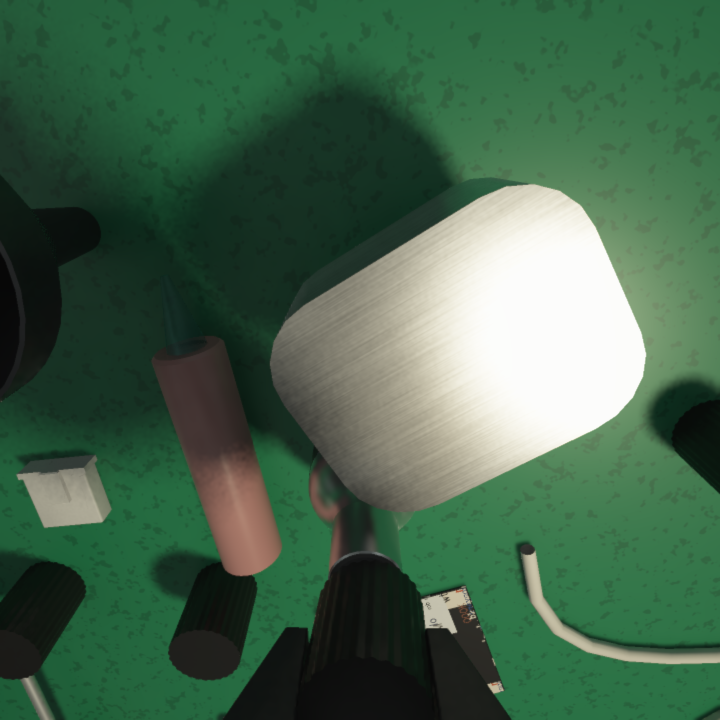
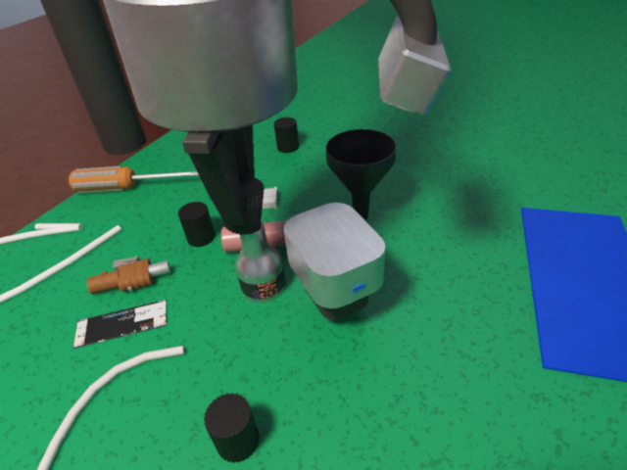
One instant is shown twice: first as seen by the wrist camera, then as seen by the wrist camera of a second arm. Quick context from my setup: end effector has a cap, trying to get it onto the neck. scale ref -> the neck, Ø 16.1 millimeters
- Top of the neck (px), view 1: [365, 581]
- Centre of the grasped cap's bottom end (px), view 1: [370, 608]
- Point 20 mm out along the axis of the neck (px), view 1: [366, 670]
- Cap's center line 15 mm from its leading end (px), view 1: [367, 661]
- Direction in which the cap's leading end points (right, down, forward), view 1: [0.05, -0.16, 0.99]
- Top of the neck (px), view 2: [250, 225]
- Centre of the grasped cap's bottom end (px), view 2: [242, 223]
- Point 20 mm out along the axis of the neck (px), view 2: [245, 199]
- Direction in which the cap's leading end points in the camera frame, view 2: [-0.16, 0.76, 0.63]
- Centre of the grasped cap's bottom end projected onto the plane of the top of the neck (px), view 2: [242, 226]
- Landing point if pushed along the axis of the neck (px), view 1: [370, 598]

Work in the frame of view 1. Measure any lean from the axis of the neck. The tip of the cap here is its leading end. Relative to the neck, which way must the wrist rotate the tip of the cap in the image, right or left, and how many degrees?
Left, 3 degrees

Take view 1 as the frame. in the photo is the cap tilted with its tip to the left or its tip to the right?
right

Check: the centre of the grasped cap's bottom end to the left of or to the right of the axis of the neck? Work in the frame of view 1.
Right

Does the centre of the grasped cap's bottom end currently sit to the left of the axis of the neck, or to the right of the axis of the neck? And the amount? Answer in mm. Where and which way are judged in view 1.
Right, 1.0 mm

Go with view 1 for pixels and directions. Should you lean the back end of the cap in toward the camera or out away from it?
away

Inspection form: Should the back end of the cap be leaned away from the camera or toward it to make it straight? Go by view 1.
The back end should be leaned 13° away from the camera.

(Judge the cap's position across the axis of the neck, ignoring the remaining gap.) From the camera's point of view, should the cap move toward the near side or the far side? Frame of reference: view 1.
Toward the near side.
